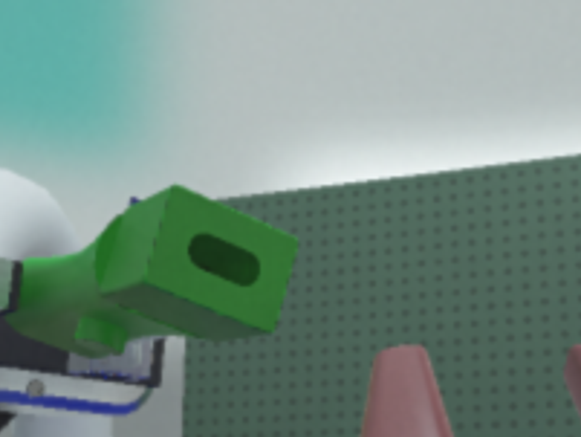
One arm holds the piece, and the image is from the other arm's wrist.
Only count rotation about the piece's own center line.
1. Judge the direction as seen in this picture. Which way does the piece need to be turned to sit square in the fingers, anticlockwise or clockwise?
anticlockwise
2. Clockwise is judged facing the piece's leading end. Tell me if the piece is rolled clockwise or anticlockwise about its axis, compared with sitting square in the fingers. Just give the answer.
clockwise
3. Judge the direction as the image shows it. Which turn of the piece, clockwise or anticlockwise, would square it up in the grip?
anticlockwise
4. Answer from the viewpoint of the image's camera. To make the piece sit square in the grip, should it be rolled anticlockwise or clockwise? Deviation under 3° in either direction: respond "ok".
anticlockwise
